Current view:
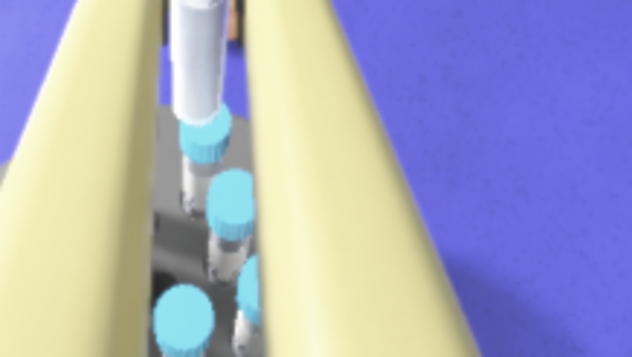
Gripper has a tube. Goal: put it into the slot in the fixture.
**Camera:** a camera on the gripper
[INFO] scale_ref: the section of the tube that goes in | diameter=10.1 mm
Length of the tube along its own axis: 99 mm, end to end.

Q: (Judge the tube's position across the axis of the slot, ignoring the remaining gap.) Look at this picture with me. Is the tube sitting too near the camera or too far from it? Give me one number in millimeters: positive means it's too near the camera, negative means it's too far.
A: -14.7 mm
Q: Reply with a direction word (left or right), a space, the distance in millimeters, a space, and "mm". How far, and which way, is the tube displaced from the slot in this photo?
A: right 9.4 mm
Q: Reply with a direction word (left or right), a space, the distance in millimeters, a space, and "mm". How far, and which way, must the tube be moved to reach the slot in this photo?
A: left 9.4 mm
